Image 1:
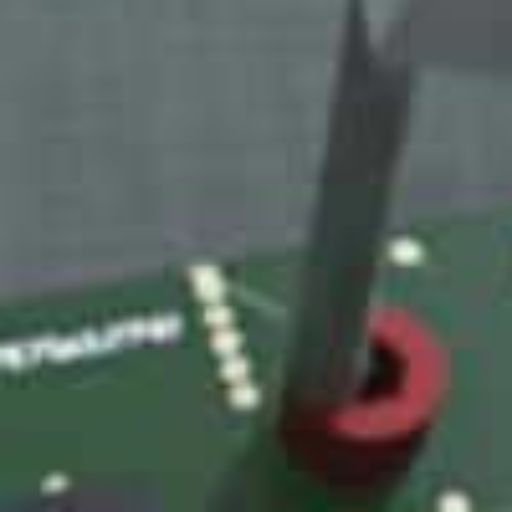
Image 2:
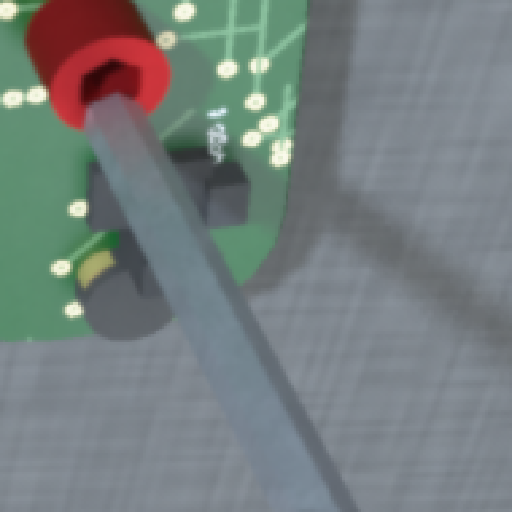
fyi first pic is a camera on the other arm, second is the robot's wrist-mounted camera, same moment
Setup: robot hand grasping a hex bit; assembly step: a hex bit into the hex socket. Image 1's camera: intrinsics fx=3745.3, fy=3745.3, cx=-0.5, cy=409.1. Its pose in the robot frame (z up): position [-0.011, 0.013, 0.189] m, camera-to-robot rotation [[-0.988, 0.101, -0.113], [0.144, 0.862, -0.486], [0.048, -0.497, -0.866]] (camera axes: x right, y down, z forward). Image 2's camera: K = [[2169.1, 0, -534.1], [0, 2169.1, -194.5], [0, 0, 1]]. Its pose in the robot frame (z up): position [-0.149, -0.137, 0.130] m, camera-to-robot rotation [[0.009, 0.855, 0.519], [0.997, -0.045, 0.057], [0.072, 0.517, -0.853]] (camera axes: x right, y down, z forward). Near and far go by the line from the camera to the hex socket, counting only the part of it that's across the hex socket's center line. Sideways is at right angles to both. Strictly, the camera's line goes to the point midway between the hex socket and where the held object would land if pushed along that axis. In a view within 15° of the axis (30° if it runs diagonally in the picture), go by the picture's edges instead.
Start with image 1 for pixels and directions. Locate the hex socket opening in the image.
(366, 369)
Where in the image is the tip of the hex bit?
(325, 375)
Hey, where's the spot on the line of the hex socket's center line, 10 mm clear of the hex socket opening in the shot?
(392, 271)
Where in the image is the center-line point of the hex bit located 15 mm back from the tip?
(351, 233)
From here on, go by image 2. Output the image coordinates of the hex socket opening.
(110, 85)
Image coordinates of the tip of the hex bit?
(110, 114)
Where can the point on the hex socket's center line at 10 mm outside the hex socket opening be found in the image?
(160, 181)
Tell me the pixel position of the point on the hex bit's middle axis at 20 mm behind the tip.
(221, 329)
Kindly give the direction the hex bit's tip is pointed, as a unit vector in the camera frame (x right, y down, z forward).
[-0.10, -0.55, 0.83]
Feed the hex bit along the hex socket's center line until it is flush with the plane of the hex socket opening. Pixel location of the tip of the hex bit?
(109, 112)
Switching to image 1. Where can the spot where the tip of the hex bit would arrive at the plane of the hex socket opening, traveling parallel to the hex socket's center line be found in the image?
(324, 377)
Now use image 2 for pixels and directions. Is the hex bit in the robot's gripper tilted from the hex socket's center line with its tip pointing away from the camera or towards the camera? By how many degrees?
3° towards
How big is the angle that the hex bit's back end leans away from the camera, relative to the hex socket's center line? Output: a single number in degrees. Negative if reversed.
3
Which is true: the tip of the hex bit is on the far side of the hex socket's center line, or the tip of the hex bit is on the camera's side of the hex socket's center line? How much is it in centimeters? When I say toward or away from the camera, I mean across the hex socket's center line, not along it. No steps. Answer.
0.22 cm to the far side
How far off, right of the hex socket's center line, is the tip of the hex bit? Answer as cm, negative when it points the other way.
-0.09
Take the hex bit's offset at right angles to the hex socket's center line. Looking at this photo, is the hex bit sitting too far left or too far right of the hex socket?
It's sitting too far left.
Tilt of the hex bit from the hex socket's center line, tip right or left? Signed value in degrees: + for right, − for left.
0
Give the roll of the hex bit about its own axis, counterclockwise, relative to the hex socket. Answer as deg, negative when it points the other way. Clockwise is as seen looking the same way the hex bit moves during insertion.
-9
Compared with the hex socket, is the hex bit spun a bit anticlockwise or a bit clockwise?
clockwise
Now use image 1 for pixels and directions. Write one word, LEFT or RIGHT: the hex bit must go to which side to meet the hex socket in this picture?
RIGHT
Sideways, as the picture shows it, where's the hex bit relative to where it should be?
Too far left
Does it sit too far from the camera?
No.
